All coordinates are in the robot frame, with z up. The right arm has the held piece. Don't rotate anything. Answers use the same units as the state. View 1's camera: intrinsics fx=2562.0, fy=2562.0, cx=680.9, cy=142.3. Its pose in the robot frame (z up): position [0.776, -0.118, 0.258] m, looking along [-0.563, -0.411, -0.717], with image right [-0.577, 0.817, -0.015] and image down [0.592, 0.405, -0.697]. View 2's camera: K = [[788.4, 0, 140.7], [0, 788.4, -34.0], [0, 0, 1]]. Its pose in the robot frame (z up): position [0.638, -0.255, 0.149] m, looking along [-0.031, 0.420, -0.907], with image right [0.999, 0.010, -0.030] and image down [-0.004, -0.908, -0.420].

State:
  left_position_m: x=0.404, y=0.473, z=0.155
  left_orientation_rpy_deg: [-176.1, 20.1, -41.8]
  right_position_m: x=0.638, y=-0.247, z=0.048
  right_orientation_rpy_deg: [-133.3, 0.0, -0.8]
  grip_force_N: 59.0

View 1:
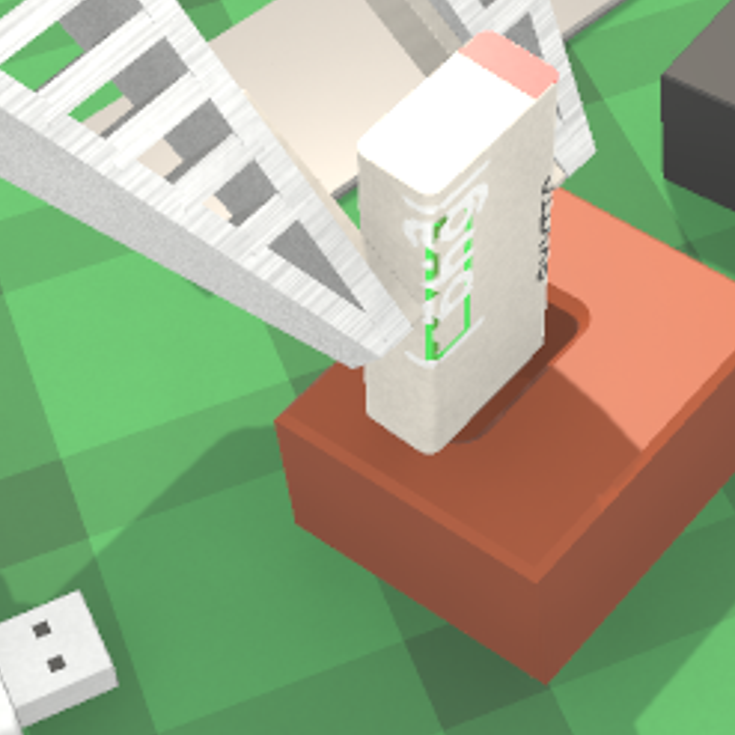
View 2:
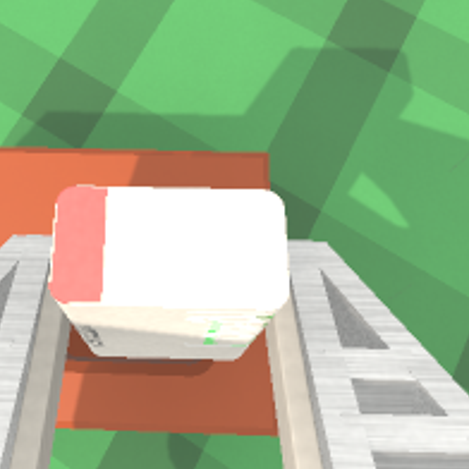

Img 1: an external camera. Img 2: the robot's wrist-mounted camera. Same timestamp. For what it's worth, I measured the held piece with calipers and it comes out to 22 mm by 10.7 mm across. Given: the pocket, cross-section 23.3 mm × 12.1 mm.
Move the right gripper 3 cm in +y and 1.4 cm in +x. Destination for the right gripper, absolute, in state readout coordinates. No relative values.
x=0.652, y=-0.217, z=0.048

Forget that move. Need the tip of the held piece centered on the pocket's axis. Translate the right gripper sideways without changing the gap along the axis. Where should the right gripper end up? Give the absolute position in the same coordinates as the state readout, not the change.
x=0.632, y=-0.247, z=0.048

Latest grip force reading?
59.0 N
